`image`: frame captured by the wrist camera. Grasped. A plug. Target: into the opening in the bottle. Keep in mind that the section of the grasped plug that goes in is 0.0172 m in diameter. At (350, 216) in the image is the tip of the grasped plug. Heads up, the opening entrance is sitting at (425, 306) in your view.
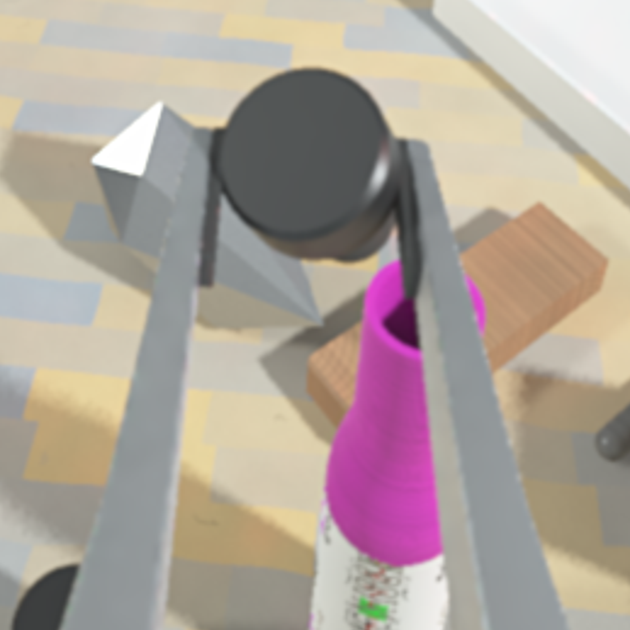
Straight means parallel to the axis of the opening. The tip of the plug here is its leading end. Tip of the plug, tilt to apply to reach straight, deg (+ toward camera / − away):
26.8°
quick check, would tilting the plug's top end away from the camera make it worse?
no
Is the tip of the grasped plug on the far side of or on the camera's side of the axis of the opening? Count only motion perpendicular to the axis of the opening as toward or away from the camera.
camera's side
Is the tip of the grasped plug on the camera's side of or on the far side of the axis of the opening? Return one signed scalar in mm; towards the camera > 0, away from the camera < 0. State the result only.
+10
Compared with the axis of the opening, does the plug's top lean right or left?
left
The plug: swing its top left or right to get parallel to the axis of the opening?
right
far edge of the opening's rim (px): (429, 264)
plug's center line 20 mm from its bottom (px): (319, 174)
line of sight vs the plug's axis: 20.7°
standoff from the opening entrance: 31 mm
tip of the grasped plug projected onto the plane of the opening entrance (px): (338, 339)
